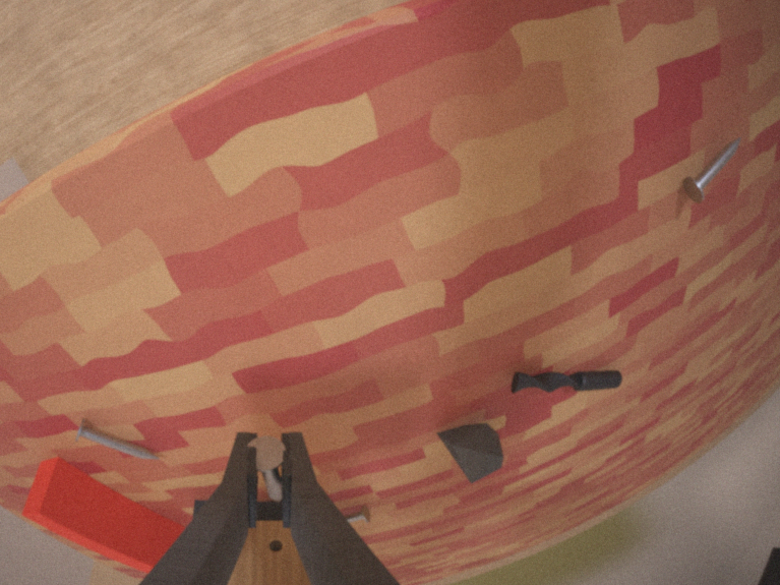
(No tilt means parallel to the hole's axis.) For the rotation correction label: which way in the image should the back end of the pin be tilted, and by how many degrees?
Right, 5°
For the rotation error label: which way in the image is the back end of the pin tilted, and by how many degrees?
Left, 5°
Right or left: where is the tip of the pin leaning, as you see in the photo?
right
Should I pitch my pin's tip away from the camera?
No.
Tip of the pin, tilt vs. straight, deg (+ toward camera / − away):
-2°
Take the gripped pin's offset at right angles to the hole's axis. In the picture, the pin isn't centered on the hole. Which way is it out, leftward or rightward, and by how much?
Rightward, 2.4 mm
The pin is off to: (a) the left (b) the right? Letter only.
b
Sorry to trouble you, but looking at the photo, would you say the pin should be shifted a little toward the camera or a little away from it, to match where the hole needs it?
away
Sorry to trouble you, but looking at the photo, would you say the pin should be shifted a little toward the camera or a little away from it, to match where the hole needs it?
away
